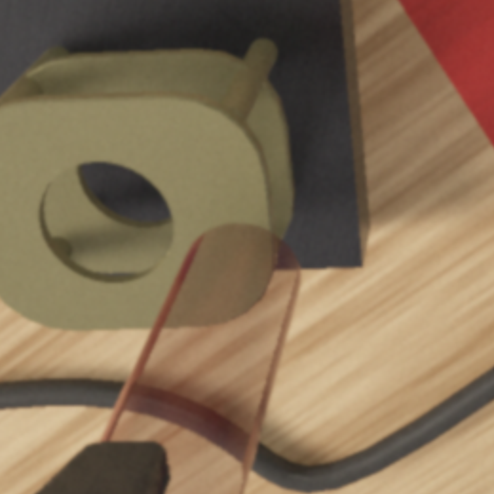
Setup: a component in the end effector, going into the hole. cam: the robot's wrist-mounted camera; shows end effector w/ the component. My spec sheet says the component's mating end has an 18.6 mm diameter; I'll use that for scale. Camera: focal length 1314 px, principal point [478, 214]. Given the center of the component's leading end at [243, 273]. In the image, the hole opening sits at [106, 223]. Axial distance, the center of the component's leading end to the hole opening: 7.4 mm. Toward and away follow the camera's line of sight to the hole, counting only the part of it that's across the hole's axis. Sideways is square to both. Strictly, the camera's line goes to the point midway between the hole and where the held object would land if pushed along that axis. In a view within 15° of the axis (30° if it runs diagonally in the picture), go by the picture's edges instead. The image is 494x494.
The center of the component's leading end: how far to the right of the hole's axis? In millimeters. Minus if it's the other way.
22.7

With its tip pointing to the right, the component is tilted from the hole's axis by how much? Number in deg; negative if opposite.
0
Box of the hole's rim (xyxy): [39, 161, 173, 282]
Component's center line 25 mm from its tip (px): [213, 354]
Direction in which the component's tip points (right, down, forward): [0.00, -0.42, 0.91]
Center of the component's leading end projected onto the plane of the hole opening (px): [250, 252]
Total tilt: 0 degrees
